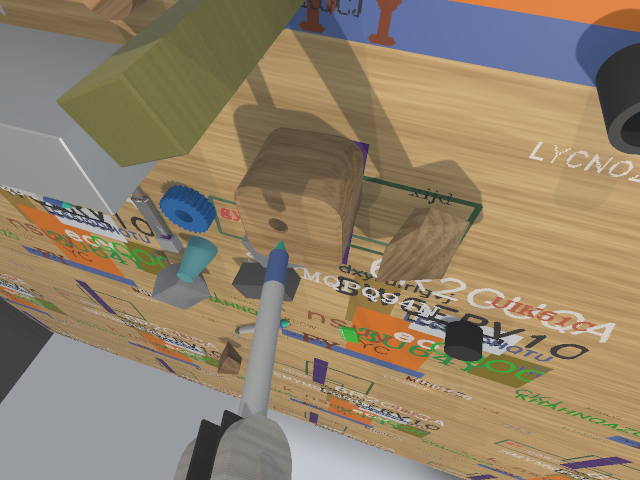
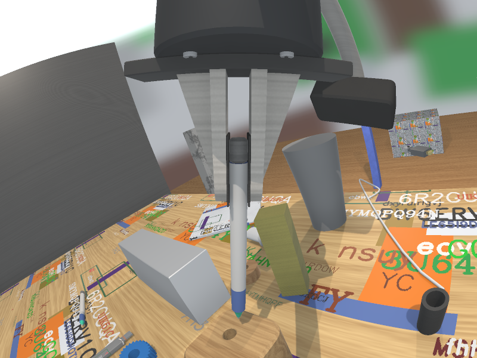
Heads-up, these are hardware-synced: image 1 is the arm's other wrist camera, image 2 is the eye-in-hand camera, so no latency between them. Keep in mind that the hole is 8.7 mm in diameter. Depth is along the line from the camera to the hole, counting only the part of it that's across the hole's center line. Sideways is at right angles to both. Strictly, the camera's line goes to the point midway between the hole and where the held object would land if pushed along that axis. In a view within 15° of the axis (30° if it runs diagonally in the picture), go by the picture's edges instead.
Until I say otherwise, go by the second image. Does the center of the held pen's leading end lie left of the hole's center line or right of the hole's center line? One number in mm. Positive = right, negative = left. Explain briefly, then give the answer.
Leading end at x=238, y=318, hole at x=229, y=333
Gap along the axis ≈ 10.9 mm
Pushed straight in, it lands at x=244, y=329
Its miss has a component of 15.6 px right
Scale that way ≈ 1.68 px/mm
Offset = 15.6 / 1.68 = 9.3 mm
Final answer: 9.3

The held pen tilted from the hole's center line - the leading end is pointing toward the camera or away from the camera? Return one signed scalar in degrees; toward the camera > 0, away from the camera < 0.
-9

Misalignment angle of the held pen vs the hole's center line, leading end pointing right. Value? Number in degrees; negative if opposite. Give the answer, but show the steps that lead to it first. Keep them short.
Leading end at x=238, y=318
50 mm back along its center line: x=238, y=244
If it were straight, that would be at x=200, y=249
The difference has a component of 34.2 px right
At about 2.18 px/mm, that's 34.2 / 2.18 = 15.7 mm
Its back end leans asin(15.7 / 50) = 18° that way, so its leading end points left
Final answer: -18

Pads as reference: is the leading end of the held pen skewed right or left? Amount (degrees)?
0 degrees
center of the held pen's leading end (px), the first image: x=281, y=239
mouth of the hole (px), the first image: x=277, y=225
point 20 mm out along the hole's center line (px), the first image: x=259, y=264
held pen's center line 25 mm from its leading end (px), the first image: x=273, y=288
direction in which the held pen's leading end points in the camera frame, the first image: [0.04, -0.64, 0.77]
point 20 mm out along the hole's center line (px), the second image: x=215, y=313
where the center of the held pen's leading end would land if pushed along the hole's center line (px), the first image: x=291, y=219
